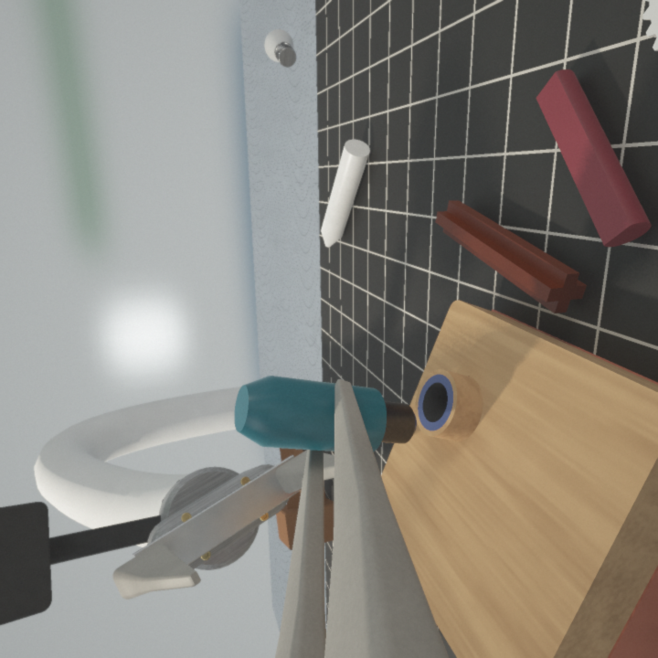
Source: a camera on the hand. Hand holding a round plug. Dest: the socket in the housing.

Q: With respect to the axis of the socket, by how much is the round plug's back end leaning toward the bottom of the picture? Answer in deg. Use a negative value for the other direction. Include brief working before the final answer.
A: Tip at (408, 423)
50 mm back along its center line: (253, 409)
If it were straight, that would be at (255, 392)
The difference has a component of 16.9 px toward the bottom of the picture
At about 3.74 px/mm, that's 16.9 / 3.74 = 4.5 mm
Its back end leans asin(4.5 / 50) = 5° that way, so its tip points toward the top of the picture
Answer: 5
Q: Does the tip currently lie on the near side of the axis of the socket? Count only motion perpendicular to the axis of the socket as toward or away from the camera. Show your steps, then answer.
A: Tip at (408, 423), socket at (434, 402)
Gap along the axis ≈ 7.1 mm
Pushed straight in, it lands at (427, 427)
Its miss has a component of 2.7 px to the far side
Scale that way ≈ 1.91 px/mm
Offset = 2.7 / 1.91 = 1.4 mm
Answer: No
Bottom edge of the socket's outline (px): (431, 422)
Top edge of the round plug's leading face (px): (410, 410)
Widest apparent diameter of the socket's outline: 40 px
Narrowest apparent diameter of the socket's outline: 24 px
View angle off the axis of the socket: 54°
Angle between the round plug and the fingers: 73°
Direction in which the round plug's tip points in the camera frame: [0.90, 0.15, 0.41]
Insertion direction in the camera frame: [0.89, 0.24, 0.39]
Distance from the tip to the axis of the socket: 8.4 mm
